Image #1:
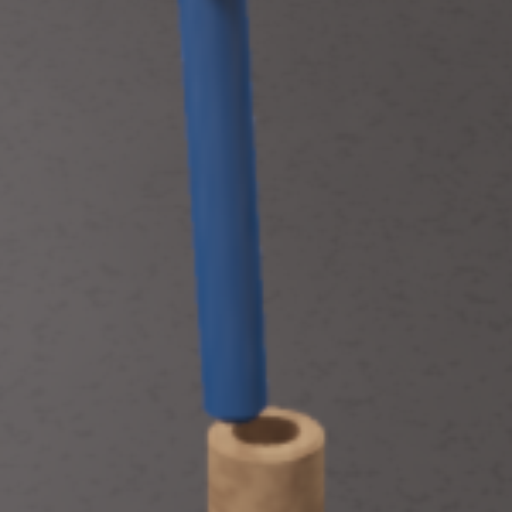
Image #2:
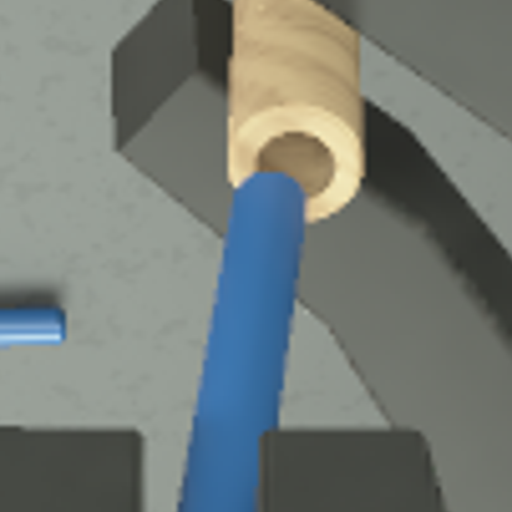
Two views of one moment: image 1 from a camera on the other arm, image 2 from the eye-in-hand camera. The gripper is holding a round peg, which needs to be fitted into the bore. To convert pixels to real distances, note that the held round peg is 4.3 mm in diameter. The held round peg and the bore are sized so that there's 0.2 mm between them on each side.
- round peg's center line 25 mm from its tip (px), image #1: (215, 48)
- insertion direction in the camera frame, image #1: [0.00, 0.92, 0.39]
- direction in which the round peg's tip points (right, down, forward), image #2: [0.11, -0.46, 0.88]
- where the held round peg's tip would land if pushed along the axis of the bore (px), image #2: (271, 188)
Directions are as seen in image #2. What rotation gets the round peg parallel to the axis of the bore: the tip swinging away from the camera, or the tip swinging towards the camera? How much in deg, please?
0°
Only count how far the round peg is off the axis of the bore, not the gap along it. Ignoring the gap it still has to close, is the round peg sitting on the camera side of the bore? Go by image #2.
No
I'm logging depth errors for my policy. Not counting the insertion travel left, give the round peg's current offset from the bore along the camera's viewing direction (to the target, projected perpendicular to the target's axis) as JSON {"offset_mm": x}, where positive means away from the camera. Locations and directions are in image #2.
{"offset_mm": 1.4}
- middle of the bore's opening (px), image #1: (266, 430)
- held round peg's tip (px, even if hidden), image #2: (271, 197)
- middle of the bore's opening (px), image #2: (295, 167)
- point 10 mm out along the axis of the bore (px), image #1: (266, 292)
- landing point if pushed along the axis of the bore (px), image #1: (236, 429)
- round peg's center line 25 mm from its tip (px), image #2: (231, 450)
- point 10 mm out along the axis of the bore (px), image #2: (295, 259)
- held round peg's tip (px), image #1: (236, 416)
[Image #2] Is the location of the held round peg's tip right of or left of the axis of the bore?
left
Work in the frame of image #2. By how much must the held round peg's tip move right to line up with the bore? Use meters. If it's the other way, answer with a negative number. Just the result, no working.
0.0014
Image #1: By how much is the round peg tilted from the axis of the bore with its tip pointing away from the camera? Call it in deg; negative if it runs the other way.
-3
